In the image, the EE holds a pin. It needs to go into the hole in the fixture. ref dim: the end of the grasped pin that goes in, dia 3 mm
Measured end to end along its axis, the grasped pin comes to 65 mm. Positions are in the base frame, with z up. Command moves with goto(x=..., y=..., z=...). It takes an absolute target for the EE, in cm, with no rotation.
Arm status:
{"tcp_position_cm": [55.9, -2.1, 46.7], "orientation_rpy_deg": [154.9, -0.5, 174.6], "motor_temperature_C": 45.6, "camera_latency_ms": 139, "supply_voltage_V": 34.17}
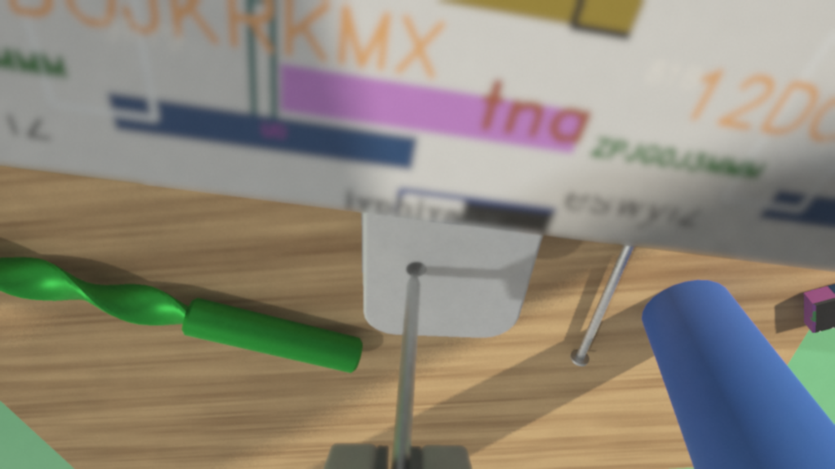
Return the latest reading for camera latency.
139 ms
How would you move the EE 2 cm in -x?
goto(x=53.9, y=-2.1, z=46.7)
